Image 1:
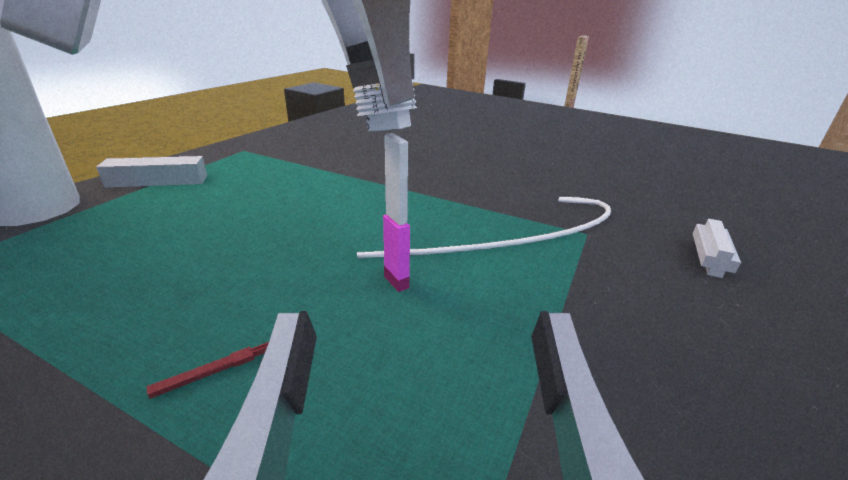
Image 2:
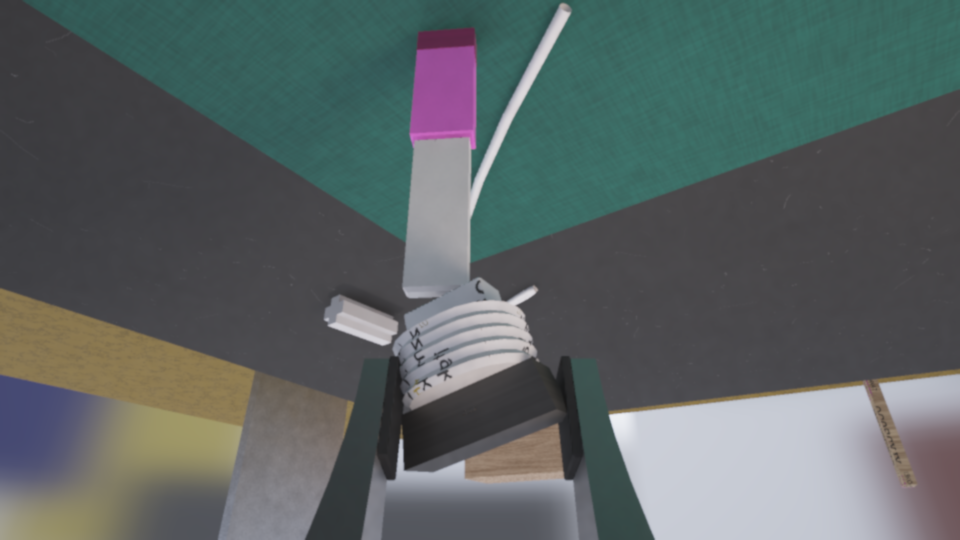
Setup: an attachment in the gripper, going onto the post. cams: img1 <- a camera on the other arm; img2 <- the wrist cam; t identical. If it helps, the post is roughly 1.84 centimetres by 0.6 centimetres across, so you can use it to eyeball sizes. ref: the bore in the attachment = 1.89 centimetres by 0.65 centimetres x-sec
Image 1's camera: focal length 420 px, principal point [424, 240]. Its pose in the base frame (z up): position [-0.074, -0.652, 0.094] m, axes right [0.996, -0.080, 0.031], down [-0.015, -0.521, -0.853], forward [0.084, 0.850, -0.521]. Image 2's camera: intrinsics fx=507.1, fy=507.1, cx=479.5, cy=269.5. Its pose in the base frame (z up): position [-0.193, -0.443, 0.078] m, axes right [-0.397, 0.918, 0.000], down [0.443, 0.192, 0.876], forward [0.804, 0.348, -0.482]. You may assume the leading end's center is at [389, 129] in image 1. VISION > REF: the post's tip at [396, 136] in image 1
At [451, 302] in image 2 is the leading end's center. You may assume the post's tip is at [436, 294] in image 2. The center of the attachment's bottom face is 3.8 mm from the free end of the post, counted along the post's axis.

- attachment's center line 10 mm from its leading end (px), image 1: [387, 111]
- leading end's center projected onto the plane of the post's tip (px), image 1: [389, 135]
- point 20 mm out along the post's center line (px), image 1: [395, 103]
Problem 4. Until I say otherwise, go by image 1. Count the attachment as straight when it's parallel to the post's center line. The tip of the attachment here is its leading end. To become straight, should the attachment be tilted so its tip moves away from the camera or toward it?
It should be tilted so its tip moves away from the camera.
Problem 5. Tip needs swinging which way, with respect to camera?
Away from the camera.
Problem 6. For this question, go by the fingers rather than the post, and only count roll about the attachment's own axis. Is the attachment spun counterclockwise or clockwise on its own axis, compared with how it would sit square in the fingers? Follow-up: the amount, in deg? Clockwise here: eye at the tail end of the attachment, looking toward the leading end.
counterclockwise, 28.2°
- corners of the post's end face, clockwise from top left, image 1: [387, 133], [392, 132], [405, 140], [400, 141]
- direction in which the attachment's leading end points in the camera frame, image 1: [0.13, 0.94, 0.32]
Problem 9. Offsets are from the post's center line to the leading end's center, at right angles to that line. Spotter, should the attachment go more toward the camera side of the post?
Yes
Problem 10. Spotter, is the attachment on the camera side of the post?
No
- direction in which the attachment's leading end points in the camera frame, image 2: [-0.26, -0.83, 0.50]
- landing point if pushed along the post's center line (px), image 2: [451, 290]
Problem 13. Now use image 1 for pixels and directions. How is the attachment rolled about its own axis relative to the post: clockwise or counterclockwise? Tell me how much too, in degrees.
counterclockwise, 23.2°
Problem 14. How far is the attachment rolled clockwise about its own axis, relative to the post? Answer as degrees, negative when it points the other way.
-23.2
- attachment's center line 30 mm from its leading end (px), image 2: [479, 406]
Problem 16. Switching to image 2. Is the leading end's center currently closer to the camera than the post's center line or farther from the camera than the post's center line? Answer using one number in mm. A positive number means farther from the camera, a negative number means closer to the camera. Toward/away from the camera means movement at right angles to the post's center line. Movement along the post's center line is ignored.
-3
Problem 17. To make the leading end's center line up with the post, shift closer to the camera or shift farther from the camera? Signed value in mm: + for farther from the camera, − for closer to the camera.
3
